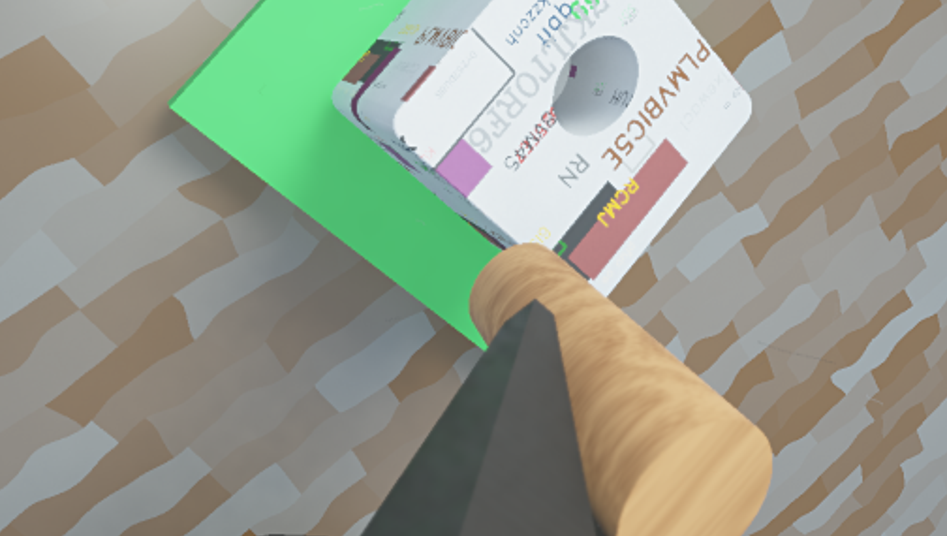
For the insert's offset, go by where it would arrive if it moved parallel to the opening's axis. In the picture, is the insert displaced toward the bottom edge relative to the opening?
Yes

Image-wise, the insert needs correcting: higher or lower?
Higher

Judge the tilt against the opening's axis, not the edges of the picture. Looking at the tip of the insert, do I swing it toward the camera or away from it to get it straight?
Toward

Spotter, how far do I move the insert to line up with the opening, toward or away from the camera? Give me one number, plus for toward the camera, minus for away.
-8 mm

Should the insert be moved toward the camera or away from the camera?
away from the camera

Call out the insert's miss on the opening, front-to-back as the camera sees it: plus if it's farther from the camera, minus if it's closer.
-8 mm
